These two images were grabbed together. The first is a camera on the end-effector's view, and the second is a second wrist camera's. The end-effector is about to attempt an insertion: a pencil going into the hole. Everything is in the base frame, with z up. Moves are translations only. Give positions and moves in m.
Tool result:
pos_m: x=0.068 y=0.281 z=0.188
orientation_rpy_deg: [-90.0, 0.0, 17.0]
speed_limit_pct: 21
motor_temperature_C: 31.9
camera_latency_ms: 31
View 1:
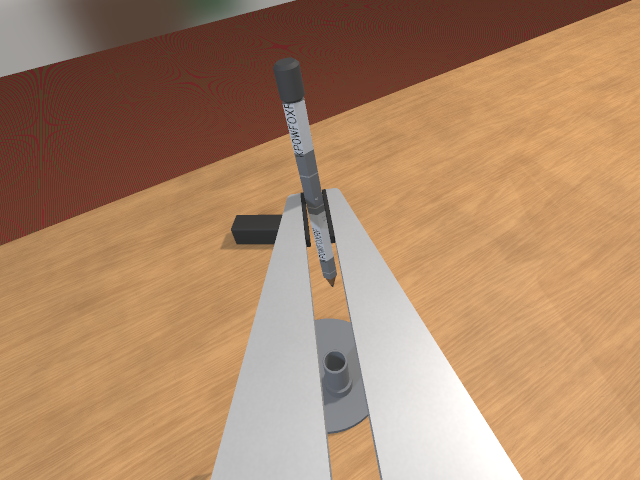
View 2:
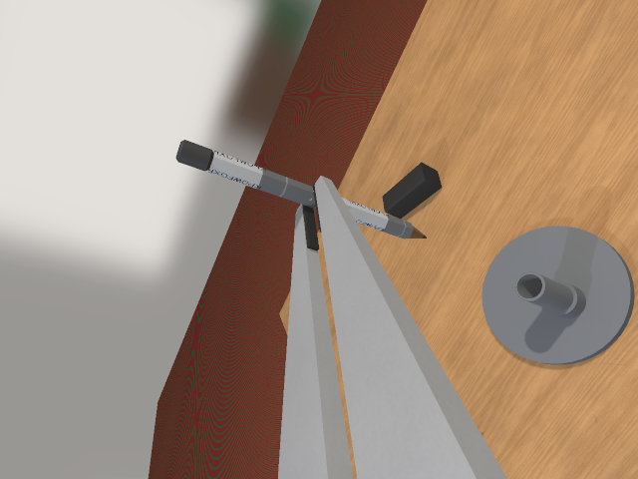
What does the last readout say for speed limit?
21%
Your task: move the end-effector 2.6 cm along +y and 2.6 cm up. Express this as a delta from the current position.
x=0.000 y=0.026 z=0.026
